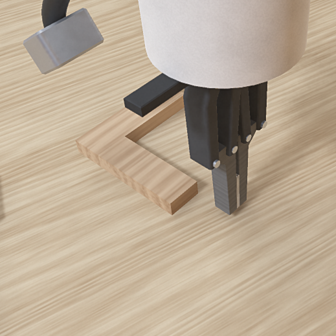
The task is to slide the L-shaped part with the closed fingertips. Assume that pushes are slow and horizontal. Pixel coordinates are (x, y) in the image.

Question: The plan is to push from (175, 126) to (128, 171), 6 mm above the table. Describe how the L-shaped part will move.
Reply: It slides, and turns clockwise by about 10° (seen from above).
